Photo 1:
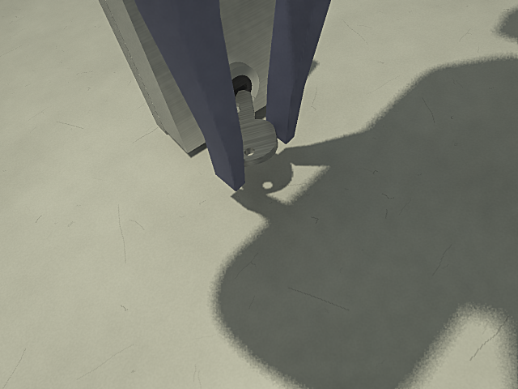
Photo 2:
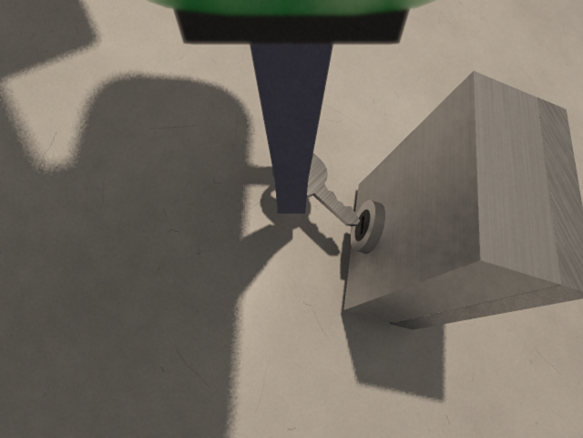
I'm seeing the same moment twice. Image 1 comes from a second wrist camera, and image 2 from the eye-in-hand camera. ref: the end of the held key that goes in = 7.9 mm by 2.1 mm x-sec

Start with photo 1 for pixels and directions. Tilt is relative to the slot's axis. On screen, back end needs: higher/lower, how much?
Higher, 25°

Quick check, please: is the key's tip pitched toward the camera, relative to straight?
No

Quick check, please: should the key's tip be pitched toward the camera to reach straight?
Yes

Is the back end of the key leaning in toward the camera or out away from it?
toward
